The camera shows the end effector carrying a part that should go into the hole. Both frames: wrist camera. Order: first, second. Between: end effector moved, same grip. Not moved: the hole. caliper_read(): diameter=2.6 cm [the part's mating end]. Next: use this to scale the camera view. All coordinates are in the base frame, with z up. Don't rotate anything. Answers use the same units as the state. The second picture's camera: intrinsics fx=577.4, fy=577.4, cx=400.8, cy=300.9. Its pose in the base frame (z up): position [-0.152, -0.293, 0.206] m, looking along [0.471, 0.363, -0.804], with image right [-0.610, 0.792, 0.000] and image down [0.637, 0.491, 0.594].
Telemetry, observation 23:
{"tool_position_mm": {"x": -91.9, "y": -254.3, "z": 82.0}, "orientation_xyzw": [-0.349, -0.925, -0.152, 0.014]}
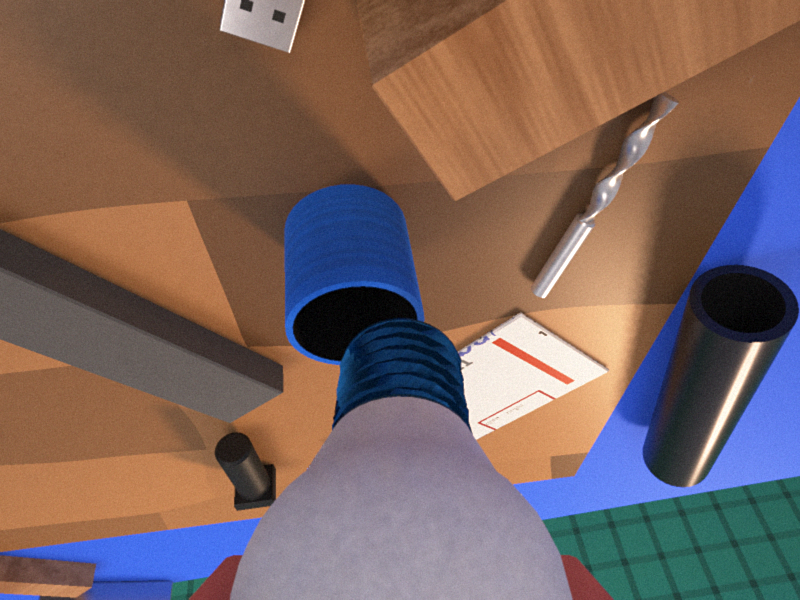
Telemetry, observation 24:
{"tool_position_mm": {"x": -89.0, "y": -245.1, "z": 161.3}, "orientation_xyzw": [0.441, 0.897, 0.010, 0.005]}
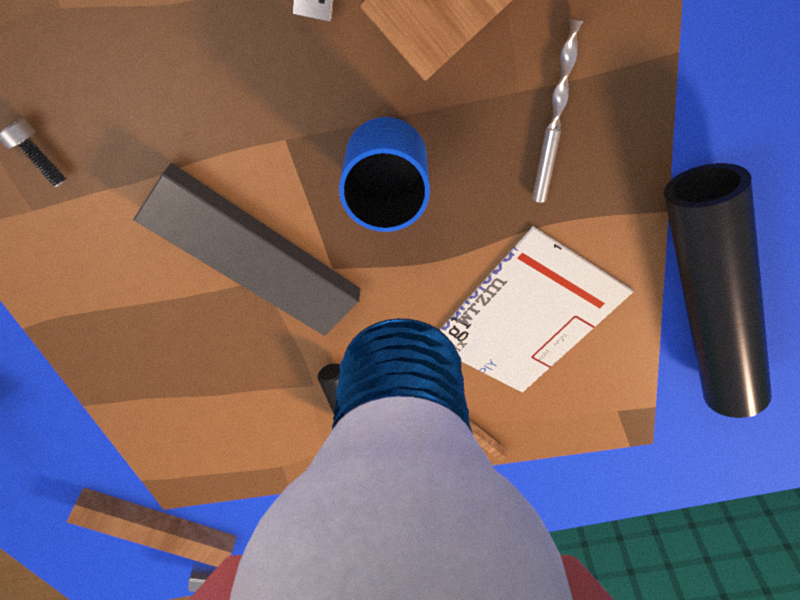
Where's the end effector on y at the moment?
-245.1 mm

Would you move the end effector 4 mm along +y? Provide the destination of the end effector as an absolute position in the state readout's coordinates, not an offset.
{"x": -89.0, "y": -241.1, "z": 161.3}
